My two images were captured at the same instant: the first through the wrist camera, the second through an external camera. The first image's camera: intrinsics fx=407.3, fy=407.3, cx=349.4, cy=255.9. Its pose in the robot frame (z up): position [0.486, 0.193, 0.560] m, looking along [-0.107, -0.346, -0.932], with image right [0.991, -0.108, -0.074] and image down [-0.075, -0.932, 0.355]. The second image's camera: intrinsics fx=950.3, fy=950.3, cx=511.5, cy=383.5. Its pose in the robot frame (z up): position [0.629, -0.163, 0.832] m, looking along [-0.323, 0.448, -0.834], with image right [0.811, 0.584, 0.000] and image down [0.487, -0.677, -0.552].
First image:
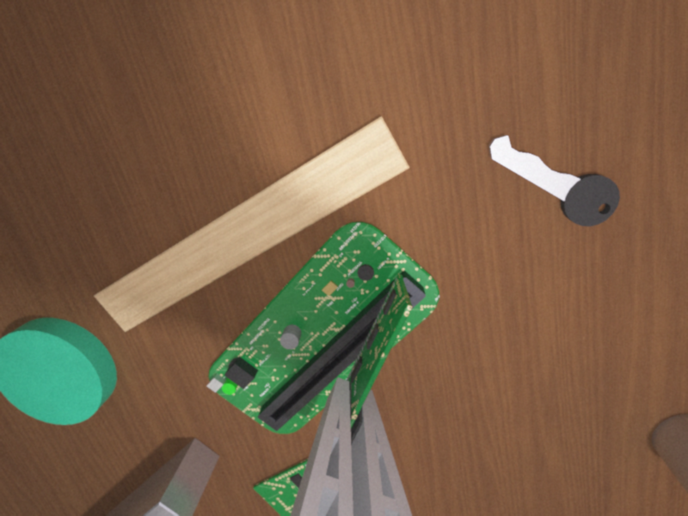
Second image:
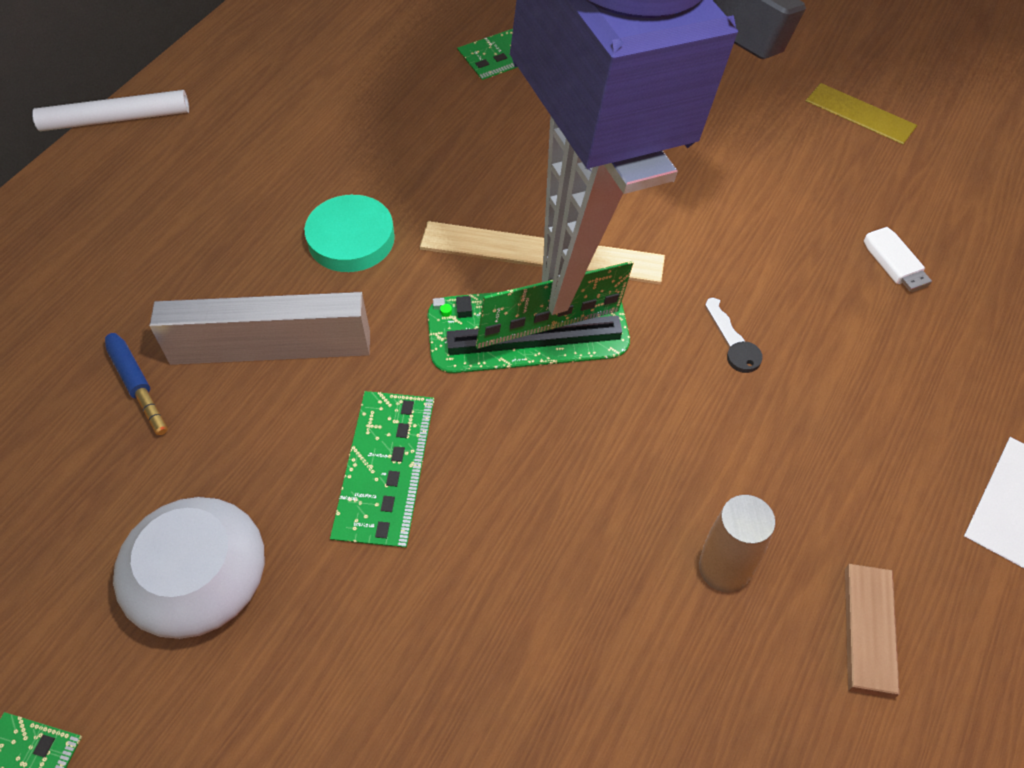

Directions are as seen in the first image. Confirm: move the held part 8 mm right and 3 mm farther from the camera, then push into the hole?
No. That move goes the wrong way. Tilt the held part's rear end 9.4° farther from the camera, pivoting on its leading end. Twist it 18.1° clockwise, as seen from its rear end. Shift the held part 8 mm left and 3 mm farther from the camera. Then guide it straight in.
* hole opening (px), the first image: (334,361)
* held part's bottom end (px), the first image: (353,369)
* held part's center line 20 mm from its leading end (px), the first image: (351,396)
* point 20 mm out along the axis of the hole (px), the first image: (329,393)
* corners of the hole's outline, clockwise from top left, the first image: (271,416), (403,292), (409,297), (276,419)
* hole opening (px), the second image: (534,331)
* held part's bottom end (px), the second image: (549,328)
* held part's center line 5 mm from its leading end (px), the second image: (550,322)
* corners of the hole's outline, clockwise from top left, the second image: (456,336), (611,322), (611,326), (456,340)
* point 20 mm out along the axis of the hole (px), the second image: (535,308)
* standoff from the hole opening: 8 mm
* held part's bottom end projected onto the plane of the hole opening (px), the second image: (548,337)
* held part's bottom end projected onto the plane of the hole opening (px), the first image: (354,357)
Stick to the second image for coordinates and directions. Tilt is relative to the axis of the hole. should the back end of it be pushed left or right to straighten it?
left
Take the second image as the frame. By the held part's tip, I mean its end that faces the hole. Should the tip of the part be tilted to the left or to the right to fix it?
The tip should be tilted to the right.
